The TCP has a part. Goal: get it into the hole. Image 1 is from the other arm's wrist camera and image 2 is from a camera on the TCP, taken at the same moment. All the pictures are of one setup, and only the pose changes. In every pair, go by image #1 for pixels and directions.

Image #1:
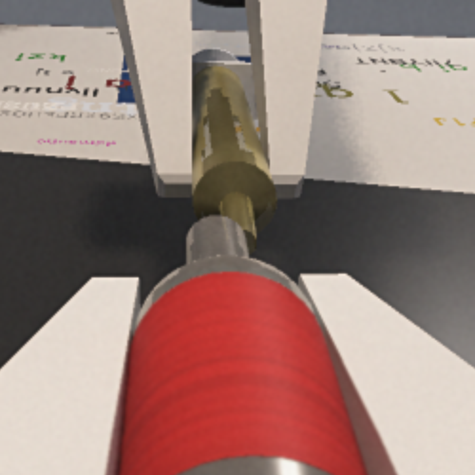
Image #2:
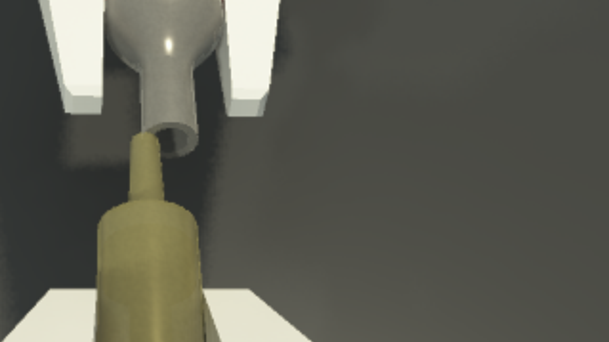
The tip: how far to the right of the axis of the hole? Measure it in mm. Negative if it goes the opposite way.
4

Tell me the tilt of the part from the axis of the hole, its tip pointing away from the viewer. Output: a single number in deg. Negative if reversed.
0
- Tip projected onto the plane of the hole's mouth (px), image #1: (242, 243)
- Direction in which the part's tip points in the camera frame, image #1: [0.02, 0.25, -0.97]
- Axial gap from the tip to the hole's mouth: 0 mm

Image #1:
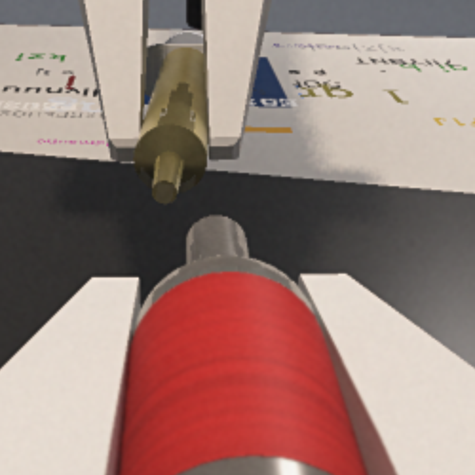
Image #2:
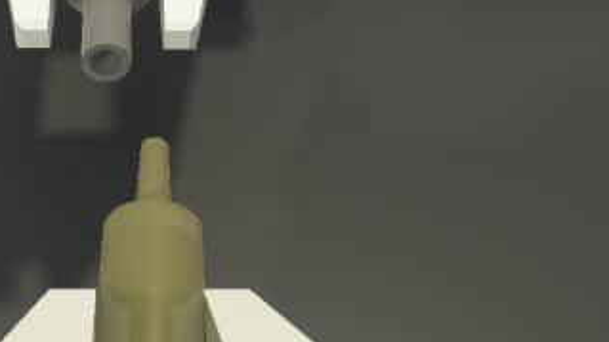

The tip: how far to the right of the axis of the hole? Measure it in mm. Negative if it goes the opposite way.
-8

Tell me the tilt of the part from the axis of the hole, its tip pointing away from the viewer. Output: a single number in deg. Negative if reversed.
1
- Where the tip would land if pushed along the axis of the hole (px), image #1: (162, 242)
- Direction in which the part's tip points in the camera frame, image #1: [-0.03, 0.26, -0.97]
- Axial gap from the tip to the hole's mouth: 21 mm

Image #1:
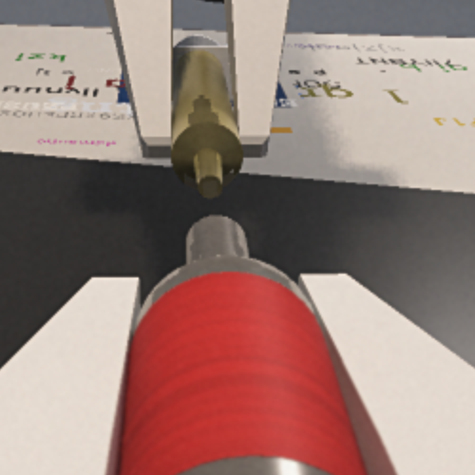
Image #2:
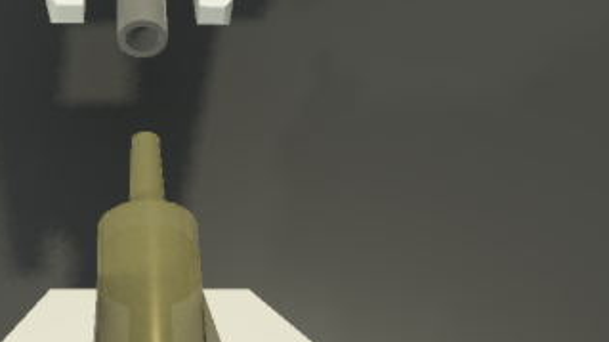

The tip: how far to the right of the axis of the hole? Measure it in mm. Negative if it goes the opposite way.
0

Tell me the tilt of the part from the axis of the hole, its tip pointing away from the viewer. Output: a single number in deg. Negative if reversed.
0
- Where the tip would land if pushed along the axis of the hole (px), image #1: (216, 243)
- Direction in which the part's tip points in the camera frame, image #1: [0.02, 0.25, -0.97]
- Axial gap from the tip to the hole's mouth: 24 mm
